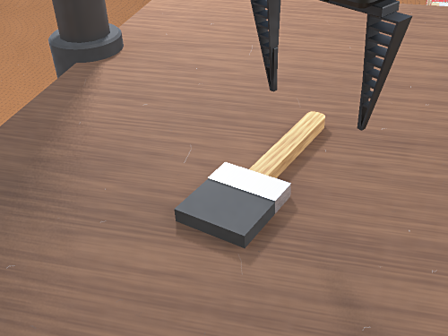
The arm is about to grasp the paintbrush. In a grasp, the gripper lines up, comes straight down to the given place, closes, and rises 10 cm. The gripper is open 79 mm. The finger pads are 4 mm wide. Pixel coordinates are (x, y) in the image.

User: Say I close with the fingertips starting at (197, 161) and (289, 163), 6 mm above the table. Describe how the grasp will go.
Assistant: It's held firmly, and lifts cleanly.
